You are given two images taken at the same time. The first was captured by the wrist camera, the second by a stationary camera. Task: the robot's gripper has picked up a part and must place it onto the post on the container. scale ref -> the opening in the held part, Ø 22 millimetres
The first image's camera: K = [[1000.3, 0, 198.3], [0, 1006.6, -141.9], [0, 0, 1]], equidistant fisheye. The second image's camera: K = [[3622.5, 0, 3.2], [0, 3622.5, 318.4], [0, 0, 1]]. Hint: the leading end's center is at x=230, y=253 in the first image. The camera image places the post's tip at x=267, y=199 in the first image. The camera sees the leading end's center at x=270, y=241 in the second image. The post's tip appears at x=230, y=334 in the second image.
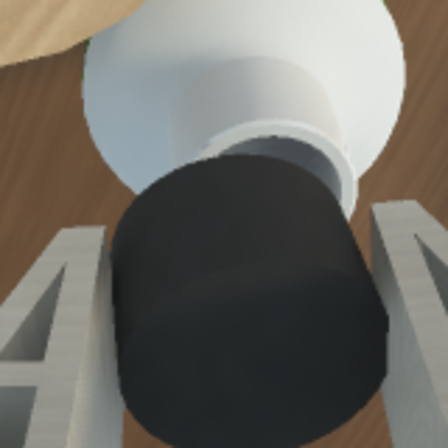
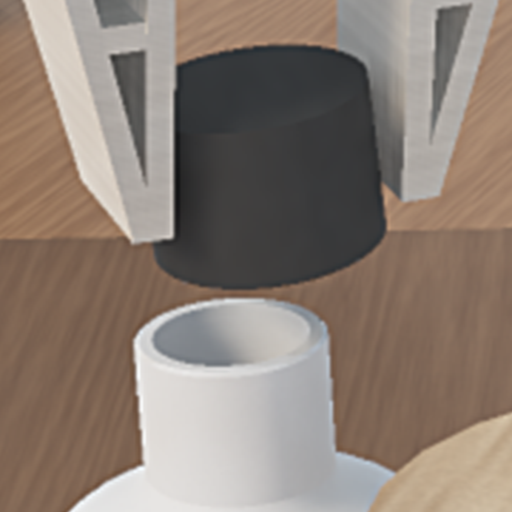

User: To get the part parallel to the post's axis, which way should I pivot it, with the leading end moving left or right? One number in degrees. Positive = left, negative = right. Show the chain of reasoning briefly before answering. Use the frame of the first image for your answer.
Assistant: Leading end at x=230, y=253
10 mm back along its center line: x=245, y=314
If it were straight, that would be at x=238, y=315
The difference has a component of 6.9 px right
At about 10.41 px/mm, that's 6.9 / 10.41 = 0.7 mm
Its back end leans asin(0.7 / 10) = 4° that way, so its leading end points left
Final answer: -4

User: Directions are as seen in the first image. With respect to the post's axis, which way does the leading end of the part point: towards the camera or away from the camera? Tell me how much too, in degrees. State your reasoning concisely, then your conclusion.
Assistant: If it were straight, the part would be seen about 38° from end-on
It's seen about 38° from end-on
Its back end leans 38 - 38 = 0°
Final answer: 0 degrees

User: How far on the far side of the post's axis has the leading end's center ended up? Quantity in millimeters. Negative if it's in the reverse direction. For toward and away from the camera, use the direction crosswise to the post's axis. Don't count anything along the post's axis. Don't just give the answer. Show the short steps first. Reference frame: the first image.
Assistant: The first image: leading end at x=230, y=253, post at x=267, y=199
The second image: leading end at x=270, y=241, post at x=230, y=334
Let g be the gap along the axis, d the offset away from the first image's camera, and s the offset to the right in the first image
s ≈ -5.0 mm
In the first image it looks 4.9 mm out along the axis: 0.58 g + 0.81 d + 0.03 s = 4.9
In the second image it looks 9.7 mm out along the axis: 0.92 g + 0.36 d - 0.15 s = 9.7
Solving: g = 10.1 mm, d = -1.0 mm
Final answer: -1.0
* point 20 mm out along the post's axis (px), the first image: x=290, y=314
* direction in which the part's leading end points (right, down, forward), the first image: [-0.12, -0.25, 0.96]
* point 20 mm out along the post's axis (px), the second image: x=217, y=162
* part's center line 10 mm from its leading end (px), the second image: x=258, y=156
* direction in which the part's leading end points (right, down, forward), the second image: [0.15, 0.90, 0.40]
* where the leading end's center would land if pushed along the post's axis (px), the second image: x=276, y=328
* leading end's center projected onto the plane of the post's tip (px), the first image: x=222, y=199

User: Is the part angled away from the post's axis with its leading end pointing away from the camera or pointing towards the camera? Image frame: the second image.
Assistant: away
